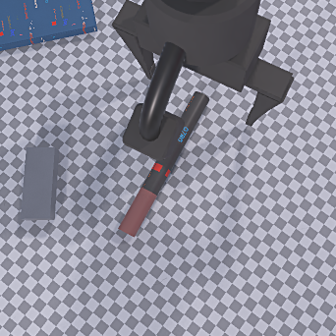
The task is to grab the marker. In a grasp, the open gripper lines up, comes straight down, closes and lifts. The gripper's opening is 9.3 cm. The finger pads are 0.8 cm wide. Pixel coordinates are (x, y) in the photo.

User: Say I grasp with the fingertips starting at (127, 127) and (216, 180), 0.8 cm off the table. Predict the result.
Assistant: It's held firmly, and lifts cleanly.
